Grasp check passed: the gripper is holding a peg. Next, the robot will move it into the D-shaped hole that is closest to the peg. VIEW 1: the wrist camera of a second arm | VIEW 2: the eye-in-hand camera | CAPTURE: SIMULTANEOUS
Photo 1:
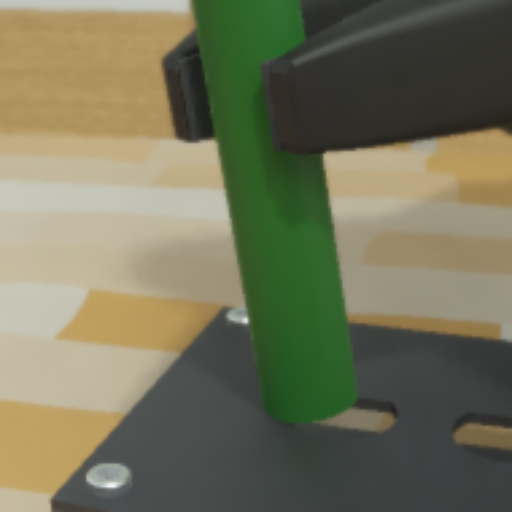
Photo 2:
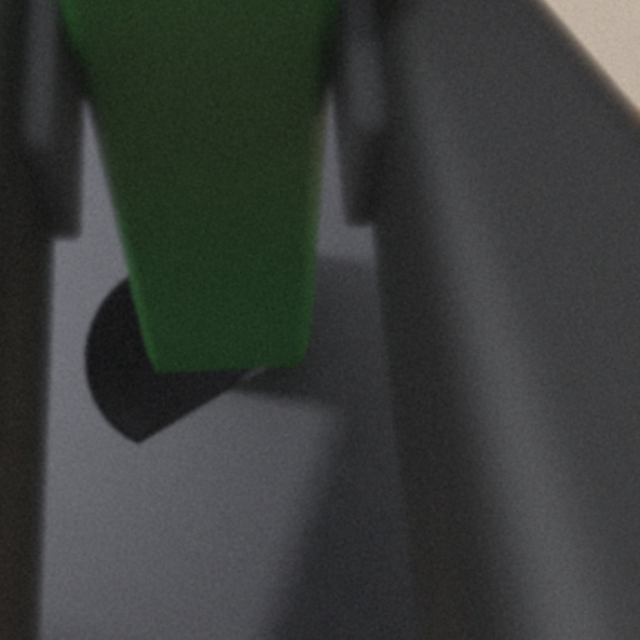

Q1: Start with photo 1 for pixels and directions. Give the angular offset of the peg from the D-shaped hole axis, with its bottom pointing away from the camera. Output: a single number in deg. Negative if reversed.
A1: 1
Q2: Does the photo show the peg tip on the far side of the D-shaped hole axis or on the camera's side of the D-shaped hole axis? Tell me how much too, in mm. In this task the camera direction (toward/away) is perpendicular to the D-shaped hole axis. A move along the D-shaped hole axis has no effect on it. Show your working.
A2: Photo 1: bottom at [310, 399], D-shaped hole at [342, 411]
Photo 2: bottom at [226, 321], D-shaped hole at [176, 352]
Let g be the gap along the axis, d the offset away from photo 1's camera, and s the offset to the right in photo 1
s ≈ -4.4 mm
In photo 1 it looks 1.6 mm out along the axis: 0.88 g + 0.48 d + 0.01 s = 1.6
In photo 2 it looks -0.8 mm out along the axis: 0.25 g - 0.97 d - 0.05 s = -0.8
Solving: g = 1.1 mm, d = 1.3 mm
=> far side, 1.3 mm
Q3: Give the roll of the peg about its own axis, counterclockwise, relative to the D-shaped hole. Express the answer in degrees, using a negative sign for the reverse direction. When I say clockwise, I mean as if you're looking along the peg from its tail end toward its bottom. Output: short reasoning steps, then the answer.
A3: Across its bottom, its midline runs from [285, 415] to [335, 382]
Matched to the D-shaped hole, that would run from [300, 418] to [320, 381]
So it's rolled about 26° clockwise
=> -26
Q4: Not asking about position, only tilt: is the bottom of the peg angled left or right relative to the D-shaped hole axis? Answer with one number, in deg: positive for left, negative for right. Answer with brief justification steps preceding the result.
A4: Bottom at [310, 399]
50 mm back along its center line: [253, 44]
If it were straight, that would be at [315, 39]
The difference has a component of 62.0 px left
At about 8.02 px/mm, that's 62.0 / 8.02 = 7.7 mm
Its tail end leans asin(7.7 / 50) = 9° that way, so its bottom points right
=> -9
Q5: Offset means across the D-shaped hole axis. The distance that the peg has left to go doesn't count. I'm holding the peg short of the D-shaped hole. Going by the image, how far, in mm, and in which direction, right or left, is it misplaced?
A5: 4.4 mm, left
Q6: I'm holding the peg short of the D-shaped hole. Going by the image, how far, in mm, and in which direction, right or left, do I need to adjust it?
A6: 4.4 mm, right
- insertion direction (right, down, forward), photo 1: [0.01, 0.95, 0.31]
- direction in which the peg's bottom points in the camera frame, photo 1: [0.16, 0.94, 0.31]
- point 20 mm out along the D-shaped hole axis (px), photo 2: [127, 290]
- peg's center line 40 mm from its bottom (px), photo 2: [206, 64]
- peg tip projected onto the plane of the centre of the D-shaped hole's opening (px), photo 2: [228, 324]
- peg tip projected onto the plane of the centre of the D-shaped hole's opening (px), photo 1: [310, 406]
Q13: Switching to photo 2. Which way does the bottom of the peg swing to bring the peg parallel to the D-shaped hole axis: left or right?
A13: right
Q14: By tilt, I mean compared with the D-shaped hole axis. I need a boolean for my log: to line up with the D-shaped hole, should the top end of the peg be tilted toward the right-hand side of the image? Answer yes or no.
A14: no
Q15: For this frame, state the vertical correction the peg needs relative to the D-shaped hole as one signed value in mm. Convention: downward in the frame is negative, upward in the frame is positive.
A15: -2.0 mm
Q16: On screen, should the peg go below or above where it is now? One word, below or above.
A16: below
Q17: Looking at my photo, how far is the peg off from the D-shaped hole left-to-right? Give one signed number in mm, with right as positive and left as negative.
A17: +4.2 mm
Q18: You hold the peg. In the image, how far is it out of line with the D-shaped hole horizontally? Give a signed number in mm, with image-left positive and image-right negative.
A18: -4.2 mm
